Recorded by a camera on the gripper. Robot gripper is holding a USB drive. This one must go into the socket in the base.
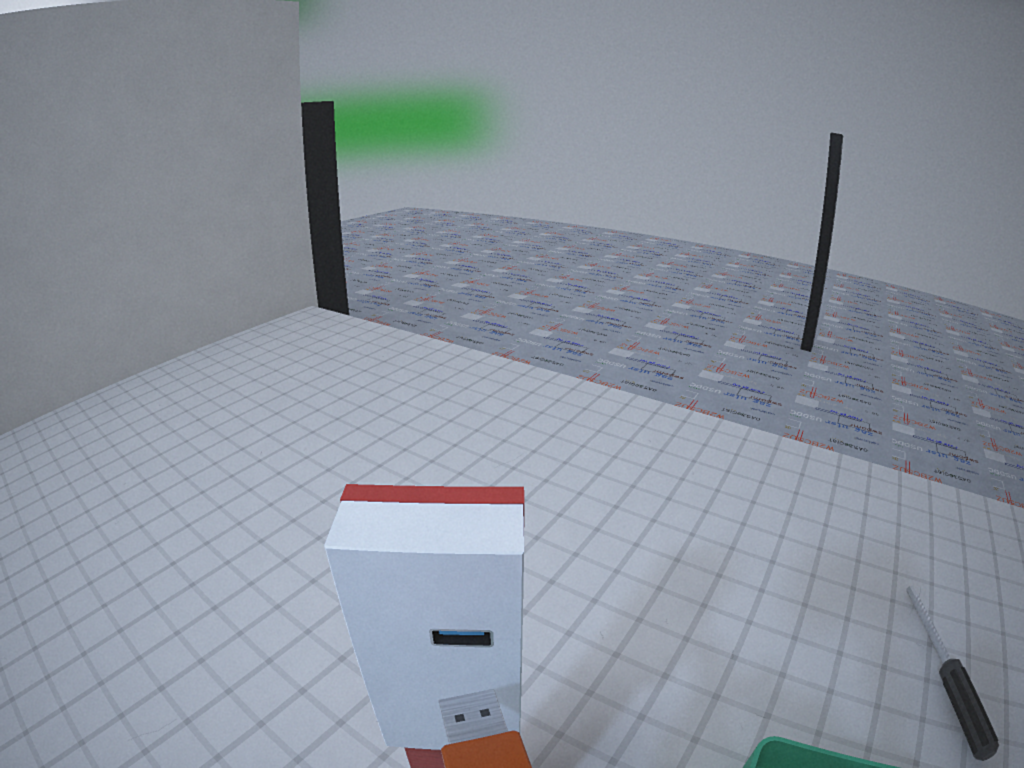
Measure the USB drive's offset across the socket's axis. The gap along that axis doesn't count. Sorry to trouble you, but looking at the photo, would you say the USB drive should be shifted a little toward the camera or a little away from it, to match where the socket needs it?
toward
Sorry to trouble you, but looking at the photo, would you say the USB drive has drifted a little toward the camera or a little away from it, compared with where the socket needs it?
away
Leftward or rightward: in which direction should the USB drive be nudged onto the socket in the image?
Leftward
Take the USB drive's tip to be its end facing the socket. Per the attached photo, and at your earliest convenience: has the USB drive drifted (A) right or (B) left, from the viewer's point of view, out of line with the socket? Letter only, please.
A
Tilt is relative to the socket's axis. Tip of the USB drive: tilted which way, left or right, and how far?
15.9° to the left
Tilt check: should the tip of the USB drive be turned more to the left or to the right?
right
